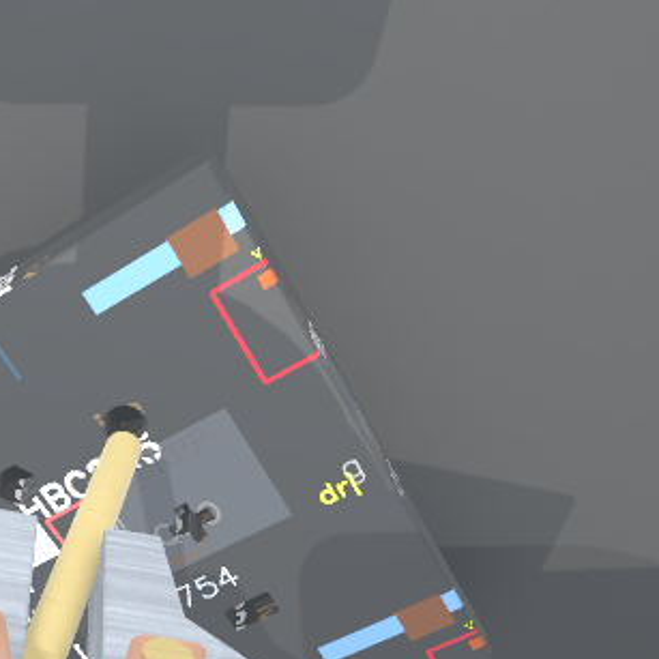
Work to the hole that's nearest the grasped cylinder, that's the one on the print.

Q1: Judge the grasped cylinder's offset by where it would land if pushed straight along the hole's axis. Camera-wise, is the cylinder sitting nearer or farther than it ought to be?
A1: nearer
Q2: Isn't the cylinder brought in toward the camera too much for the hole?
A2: Yes
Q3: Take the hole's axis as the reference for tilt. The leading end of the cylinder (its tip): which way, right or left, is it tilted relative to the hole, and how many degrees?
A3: Right, 7°
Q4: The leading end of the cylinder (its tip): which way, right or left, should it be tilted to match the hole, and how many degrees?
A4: Left, 7°
